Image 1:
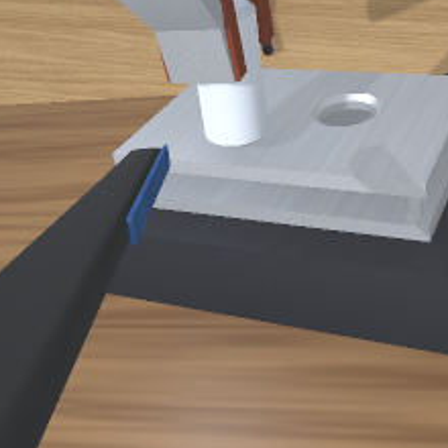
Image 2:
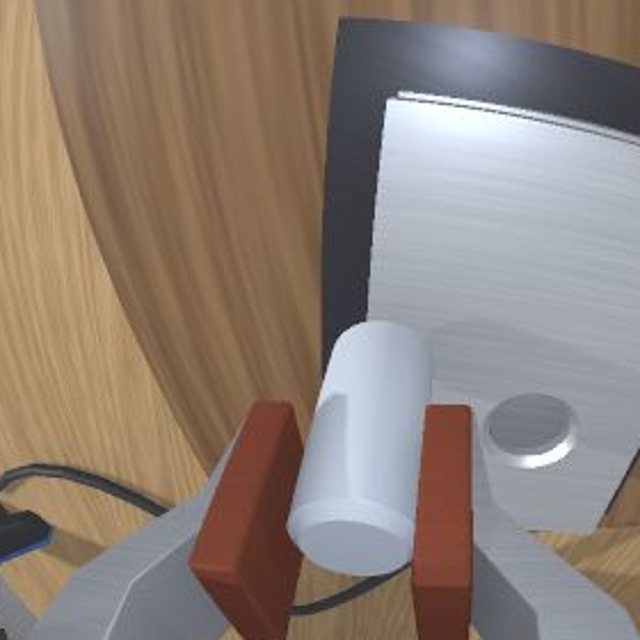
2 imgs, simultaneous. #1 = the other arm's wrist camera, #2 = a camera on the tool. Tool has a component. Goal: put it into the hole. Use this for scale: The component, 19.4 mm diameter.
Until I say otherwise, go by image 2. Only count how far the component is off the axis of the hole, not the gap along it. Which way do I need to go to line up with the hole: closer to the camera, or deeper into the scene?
Deeper into the scene.

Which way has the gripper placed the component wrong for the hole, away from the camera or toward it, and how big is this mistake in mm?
Toward the camera, 27.1 mm.

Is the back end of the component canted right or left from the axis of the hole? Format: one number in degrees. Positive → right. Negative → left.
+1

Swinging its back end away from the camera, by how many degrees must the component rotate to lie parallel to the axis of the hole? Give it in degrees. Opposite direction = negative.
-4

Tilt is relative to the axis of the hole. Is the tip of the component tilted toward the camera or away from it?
toward

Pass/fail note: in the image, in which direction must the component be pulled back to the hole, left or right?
Right
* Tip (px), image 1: [237, 135]
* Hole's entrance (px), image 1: [346, 109]
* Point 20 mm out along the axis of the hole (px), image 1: [339, 54]
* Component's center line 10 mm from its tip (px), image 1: [233, 106]
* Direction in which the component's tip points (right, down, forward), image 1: [0.06, 0.85, 0.52]
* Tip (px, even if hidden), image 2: [383, 356]
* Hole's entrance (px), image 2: [530, 433]
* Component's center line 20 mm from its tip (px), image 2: [370, 432]
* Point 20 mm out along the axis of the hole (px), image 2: [538, 497]
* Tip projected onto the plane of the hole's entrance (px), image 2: [388, 334]
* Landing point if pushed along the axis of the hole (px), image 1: [242, 157]

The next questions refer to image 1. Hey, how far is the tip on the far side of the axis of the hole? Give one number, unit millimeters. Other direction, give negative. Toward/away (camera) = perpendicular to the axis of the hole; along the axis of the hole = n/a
-20.6

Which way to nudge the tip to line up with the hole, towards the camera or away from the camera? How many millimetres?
20.6 mm away
